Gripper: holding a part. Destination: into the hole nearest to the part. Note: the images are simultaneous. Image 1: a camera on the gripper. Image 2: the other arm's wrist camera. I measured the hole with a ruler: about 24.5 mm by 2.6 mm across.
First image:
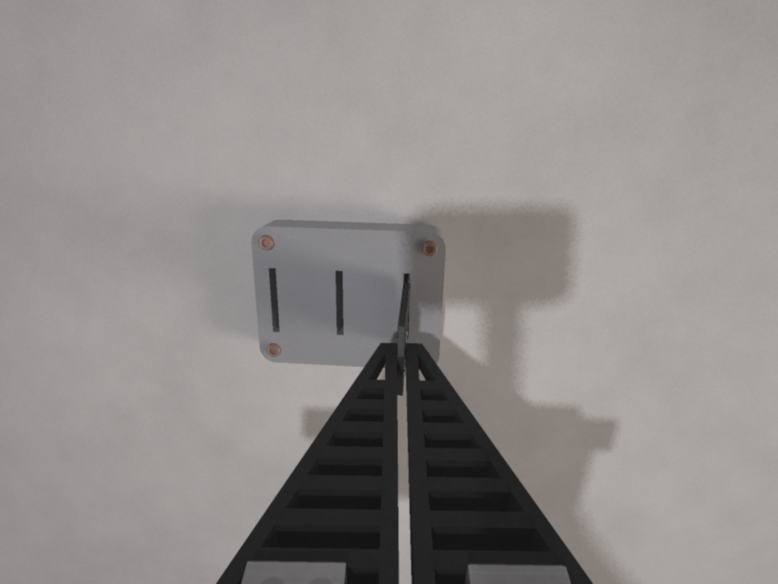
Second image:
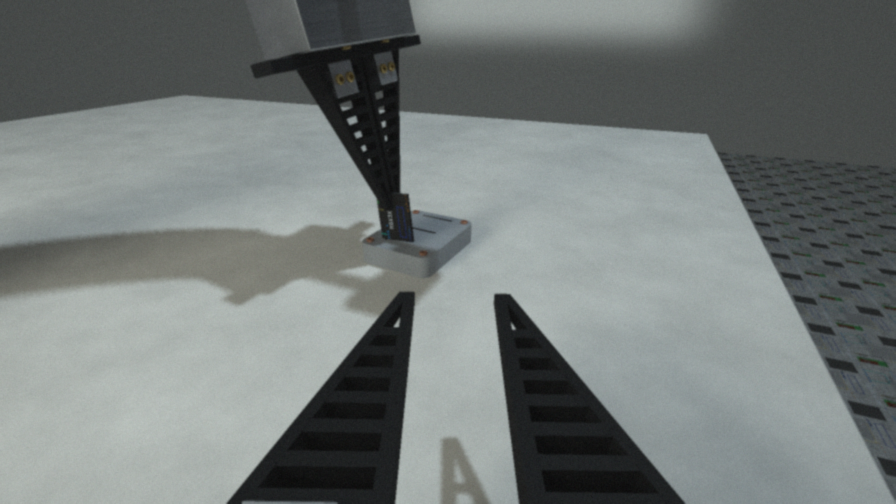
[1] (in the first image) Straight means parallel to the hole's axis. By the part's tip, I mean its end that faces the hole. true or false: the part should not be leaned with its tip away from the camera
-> false
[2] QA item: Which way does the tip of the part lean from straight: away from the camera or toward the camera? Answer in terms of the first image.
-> The tip leans 5.4° toward the camera.
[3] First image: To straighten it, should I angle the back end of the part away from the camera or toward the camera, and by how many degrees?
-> Toward the camera, 5.4 degrees
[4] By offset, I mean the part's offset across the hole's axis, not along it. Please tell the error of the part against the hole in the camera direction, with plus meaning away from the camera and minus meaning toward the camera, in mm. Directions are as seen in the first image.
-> +2.3 mm
